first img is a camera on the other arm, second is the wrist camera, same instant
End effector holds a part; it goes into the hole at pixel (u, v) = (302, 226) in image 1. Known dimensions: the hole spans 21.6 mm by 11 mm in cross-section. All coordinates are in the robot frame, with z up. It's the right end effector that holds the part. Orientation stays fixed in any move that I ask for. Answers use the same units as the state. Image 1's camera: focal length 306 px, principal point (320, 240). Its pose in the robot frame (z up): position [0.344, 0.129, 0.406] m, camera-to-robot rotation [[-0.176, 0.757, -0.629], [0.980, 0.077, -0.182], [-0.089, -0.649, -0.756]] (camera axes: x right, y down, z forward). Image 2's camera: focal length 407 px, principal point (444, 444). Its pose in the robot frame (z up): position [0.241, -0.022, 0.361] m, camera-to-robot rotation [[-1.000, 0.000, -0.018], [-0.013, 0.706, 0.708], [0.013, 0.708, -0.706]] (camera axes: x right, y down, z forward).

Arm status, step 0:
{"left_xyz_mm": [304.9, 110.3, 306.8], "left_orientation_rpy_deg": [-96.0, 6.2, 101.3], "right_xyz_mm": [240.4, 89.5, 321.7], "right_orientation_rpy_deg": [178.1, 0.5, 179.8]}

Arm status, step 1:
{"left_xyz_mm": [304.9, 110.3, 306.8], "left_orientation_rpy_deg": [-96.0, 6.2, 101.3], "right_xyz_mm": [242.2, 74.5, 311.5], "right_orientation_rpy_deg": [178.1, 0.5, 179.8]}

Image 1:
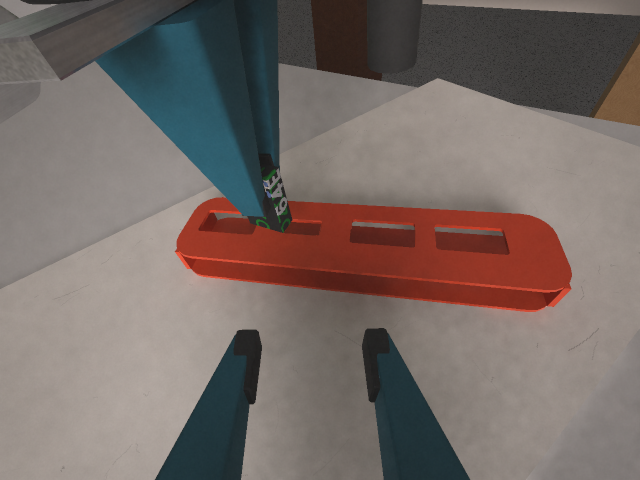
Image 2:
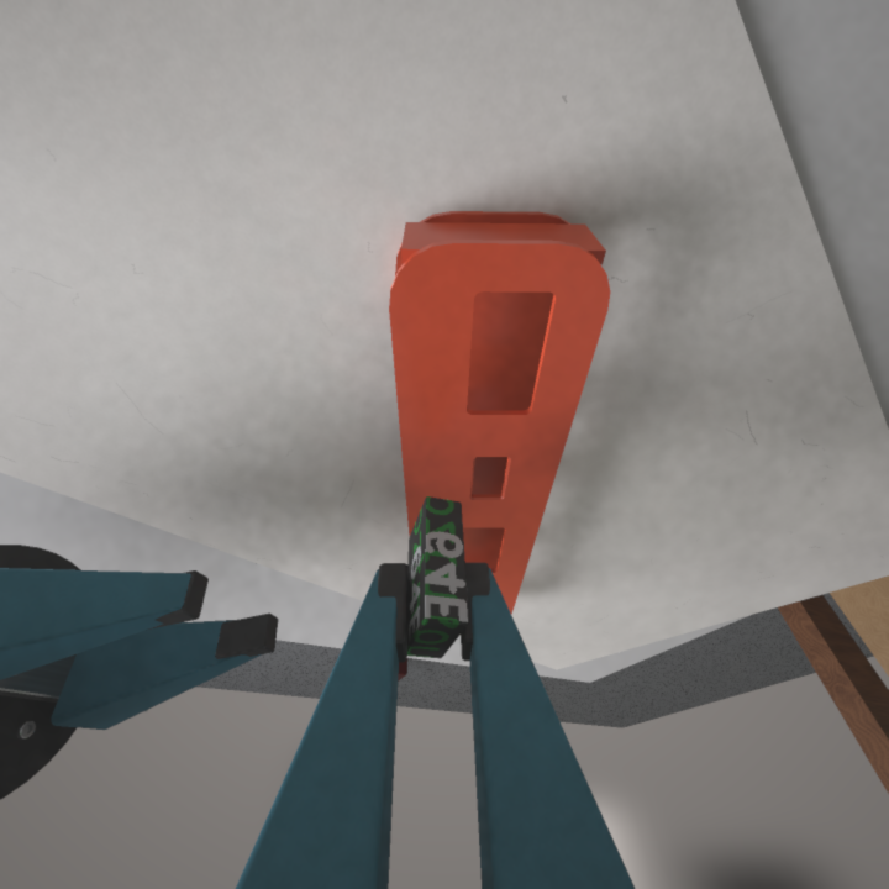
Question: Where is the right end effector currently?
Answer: [242.2, 74.5, 311.5]
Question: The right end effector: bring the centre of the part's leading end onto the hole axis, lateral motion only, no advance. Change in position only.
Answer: [-18.7, 9.5, 0.0]
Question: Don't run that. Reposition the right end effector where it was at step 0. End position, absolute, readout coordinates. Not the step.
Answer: [240.4, 89.5, 321.7]
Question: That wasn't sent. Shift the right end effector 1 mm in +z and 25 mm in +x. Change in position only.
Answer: [25.0, 0.0, 1.0]
